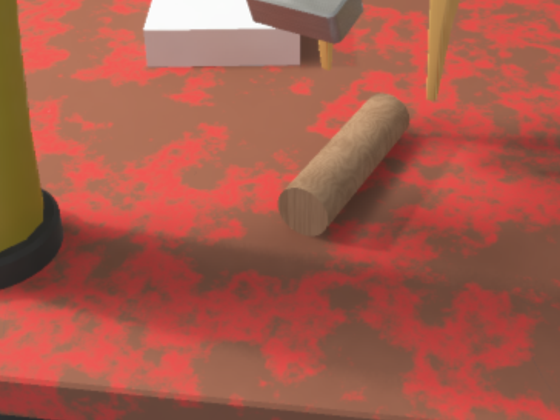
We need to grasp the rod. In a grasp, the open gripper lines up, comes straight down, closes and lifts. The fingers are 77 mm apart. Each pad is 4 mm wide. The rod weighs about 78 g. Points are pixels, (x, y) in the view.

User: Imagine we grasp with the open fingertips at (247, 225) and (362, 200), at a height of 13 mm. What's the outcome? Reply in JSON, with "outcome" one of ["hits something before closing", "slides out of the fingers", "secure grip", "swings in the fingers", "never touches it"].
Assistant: {"outcome": "slides out of the fingers"}
